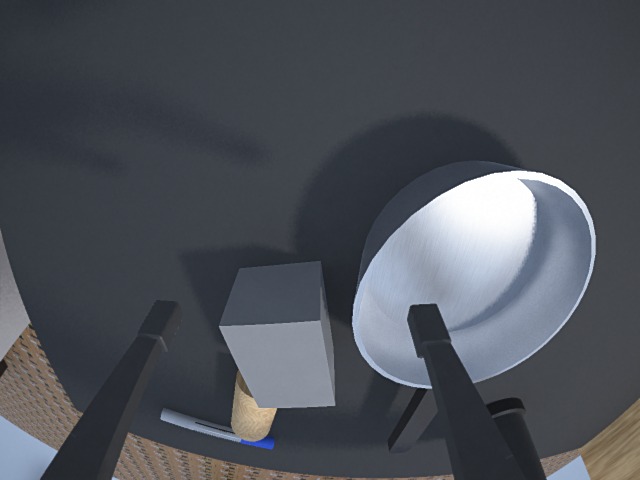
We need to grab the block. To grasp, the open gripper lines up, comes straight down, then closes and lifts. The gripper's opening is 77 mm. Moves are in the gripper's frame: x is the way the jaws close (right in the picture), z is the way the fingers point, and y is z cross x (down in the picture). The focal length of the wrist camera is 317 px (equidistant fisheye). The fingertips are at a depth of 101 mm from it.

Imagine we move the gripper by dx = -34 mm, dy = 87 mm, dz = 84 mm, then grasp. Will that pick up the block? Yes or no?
No

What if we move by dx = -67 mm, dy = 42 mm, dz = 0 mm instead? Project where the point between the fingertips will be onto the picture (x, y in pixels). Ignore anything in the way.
(152, 372)

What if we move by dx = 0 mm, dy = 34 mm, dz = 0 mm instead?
(296, 374)

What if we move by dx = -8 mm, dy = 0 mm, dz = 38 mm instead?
(278, 251)

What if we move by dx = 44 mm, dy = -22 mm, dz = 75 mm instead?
(389, 176)
